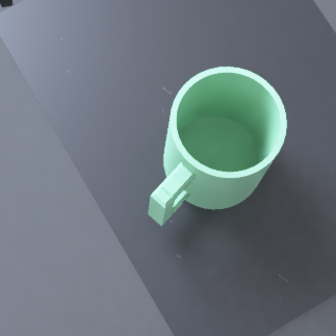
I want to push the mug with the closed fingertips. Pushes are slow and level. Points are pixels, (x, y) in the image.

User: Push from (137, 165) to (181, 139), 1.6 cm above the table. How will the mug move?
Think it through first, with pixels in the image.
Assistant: In the image, it goes mostly right.
The center of mass is at (212, 151). Projected to the push's height, it's at (209, 161).
The push's line passes above the center of mass.
Pushing right, above the center of mass, turns it clockwise.
Answer: It slides, and turns clockwise by about 10° (seen from above).
